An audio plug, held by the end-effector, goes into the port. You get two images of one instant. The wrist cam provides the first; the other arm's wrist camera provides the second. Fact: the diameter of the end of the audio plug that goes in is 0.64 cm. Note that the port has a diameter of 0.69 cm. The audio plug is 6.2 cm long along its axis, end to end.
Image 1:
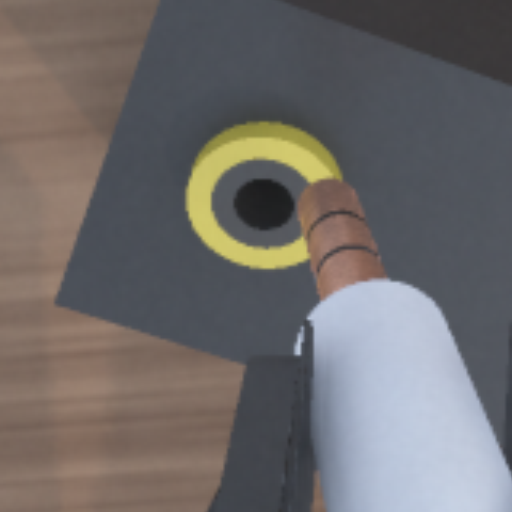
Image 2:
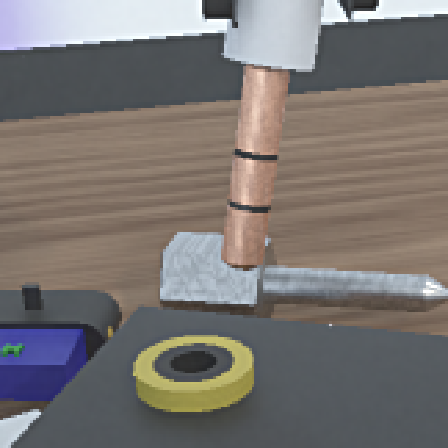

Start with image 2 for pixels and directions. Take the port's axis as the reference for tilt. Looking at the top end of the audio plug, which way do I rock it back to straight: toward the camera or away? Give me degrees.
Toward the camera, 8°
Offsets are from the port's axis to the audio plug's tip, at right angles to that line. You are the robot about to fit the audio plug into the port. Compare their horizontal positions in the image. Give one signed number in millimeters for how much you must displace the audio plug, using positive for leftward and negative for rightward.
+8.1 mm
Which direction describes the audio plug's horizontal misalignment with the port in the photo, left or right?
Right
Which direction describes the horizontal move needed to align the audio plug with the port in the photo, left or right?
Left
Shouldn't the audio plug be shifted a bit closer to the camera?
Yes
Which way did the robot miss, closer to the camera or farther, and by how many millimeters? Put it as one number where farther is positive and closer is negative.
+7.7 mm
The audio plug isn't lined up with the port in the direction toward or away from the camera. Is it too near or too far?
Too far
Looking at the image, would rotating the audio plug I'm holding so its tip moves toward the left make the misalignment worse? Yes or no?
Yes
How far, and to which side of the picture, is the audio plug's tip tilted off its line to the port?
11° to the left
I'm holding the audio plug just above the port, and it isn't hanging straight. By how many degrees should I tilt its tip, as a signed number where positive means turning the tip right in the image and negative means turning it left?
11°
